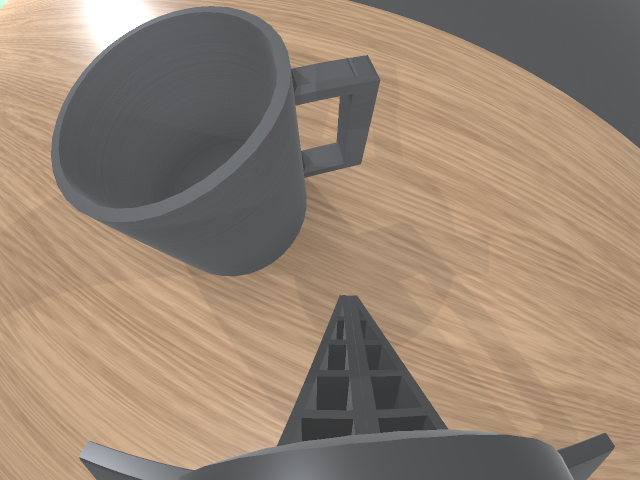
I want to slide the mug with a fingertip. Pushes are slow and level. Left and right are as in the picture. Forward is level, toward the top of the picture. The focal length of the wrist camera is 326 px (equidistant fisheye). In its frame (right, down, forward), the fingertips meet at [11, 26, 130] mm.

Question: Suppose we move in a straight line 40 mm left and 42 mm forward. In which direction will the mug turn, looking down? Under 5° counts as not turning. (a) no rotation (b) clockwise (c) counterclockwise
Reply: a

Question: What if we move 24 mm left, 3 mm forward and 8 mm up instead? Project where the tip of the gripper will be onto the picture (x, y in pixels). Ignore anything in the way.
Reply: [285, 294]
